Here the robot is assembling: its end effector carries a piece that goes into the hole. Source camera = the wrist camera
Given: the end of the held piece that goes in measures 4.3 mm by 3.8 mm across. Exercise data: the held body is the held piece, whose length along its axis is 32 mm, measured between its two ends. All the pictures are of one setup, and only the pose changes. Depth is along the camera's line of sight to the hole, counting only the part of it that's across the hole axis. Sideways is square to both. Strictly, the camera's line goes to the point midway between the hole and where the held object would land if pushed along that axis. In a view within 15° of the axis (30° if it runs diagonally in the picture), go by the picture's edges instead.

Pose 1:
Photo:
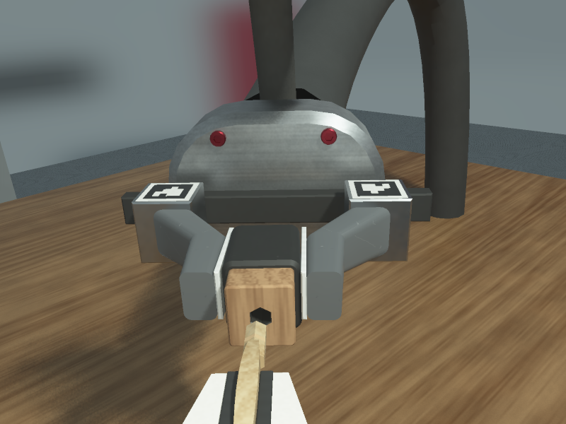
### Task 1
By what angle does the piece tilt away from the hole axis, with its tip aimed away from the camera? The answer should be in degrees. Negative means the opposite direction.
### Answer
0.0
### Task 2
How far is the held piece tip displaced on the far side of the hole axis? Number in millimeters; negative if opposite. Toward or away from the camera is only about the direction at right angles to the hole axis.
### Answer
-1.3
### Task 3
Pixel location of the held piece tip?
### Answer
(256, 329)
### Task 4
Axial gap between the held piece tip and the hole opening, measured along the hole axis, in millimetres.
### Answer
6.0 mm

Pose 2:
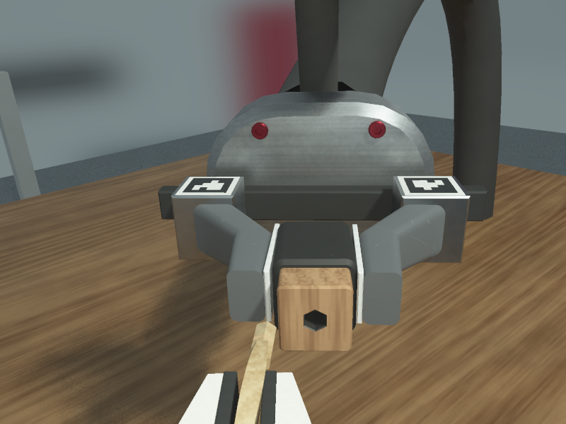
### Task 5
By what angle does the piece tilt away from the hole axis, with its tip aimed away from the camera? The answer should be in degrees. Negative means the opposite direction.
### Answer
-0.2
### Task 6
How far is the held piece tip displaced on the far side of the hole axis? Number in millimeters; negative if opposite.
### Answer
2.7
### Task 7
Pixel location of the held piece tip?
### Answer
(266, 329)
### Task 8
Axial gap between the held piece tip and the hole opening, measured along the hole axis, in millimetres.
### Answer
0.2 mm

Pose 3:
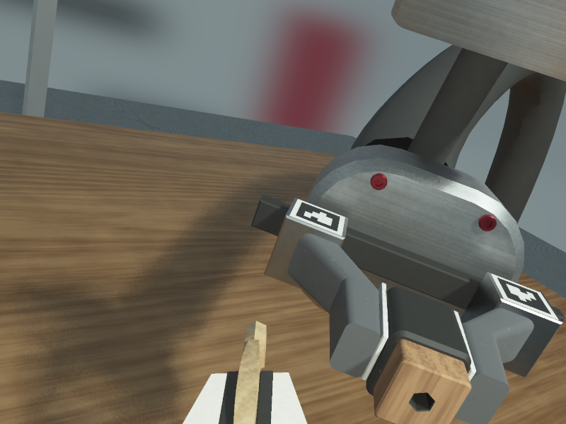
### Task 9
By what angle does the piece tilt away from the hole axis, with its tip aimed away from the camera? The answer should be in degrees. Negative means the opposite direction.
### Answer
-2.9
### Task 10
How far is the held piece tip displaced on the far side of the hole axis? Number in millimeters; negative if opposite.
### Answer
-13.1
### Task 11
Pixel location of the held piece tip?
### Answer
(256, 329)
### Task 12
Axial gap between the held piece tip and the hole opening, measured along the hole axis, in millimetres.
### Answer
0.4 mm

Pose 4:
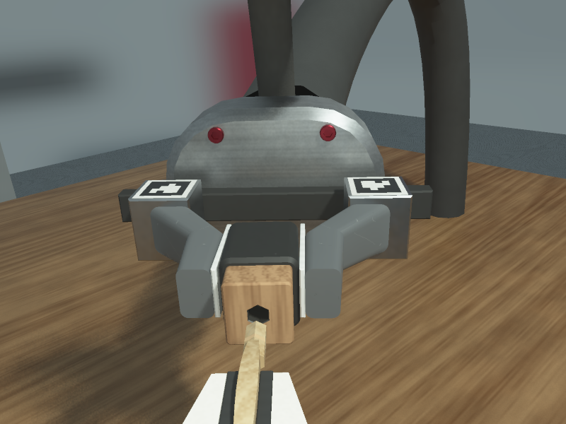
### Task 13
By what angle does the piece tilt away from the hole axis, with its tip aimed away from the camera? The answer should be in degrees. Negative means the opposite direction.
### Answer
0.0
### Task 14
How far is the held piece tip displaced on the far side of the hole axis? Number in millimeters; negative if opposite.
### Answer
0.0
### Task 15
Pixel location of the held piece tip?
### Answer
(256, 329)
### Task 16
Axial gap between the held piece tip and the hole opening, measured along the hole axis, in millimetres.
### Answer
4.8 mm

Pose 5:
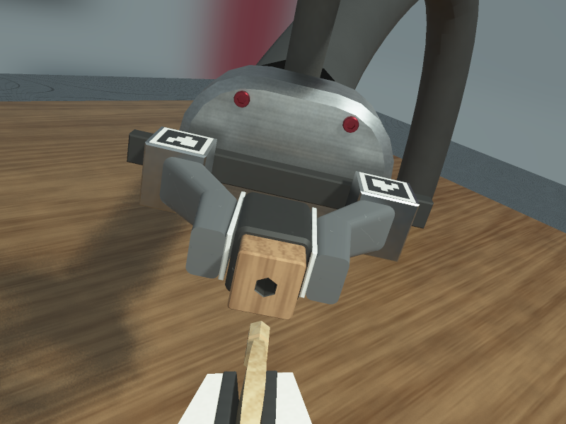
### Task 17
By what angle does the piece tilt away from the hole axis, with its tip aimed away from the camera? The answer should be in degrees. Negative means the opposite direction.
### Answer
2.6
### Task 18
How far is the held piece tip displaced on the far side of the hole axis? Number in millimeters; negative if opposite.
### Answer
3.1
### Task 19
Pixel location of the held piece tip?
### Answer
(259, 329)
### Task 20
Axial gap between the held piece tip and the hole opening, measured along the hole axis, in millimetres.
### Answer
9.6 mm

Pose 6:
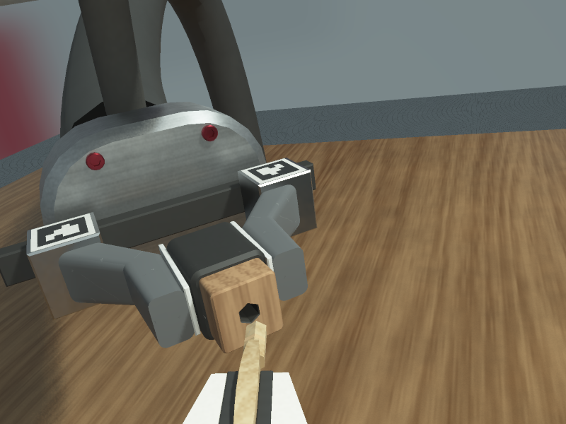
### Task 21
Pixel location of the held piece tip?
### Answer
(256, 329)
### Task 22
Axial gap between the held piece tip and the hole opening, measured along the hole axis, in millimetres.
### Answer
5.8 mm
